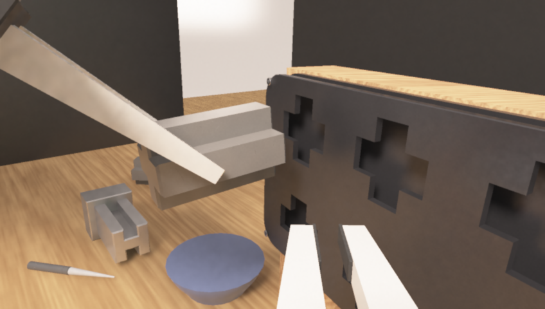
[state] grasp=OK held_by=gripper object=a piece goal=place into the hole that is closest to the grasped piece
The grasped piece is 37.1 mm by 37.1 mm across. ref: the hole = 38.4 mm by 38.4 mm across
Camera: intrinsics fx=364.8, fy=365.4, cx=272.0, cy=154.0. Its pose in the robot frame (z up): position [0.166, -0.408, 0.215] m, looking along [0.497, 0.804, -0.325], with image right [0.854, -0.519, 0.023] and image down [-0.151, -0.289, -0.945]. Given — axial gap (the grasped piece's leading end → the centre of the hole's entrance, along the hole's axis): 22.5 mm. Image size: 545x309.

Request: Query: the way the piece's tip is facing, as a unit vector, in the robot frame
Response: [1.00, 0.00, 0.09]
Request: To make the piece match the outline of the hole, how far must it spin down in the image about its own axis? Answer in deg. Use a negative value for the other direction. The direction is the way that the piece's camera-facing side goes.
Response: 1
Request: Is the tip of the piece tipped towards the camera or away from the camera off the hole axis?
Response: towards
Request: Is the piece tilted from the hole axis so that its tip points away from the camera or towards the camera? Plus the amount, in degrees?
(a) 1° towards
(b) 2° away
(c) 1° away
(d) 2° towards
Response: d
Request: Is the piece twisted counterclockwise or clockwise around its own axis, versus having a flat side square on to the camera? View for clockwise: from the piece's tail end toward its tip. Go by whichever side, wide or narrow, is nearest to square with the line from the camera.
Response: clockwise
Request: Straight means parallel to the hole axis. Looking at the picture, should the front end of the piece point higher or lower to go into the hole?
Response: lower
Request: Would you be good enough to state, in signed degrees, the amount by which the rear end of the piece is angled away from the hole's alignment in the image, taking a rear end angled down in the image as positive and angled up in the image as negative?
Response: +5°
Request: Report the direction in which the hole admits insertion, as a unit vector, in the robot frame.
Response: [1.00, 0.00, 0.00]
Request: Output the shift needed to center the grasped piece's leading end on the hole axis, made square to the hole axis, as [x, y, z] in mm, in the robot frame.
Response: [0.0, 0.1, 1.2]
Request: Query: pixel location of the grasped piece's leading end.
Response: [267, 138]
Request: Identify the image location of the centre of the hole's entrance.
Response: [302, 131]
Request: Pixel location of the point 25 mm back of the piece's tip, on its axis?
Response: [223, 149]
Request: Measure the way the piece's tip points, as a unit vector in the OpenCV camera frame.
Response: [0.86, -0.23, 0.46]
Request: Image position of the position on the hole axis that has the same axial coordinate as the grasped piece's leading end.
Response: [267, 136]
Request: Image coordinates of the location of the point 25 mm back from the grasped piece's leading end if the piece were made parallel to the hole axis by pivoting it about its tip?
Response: [223, 145]
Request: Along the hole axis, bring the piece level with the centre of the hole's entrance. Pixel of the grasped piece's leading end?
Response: [302, 133]
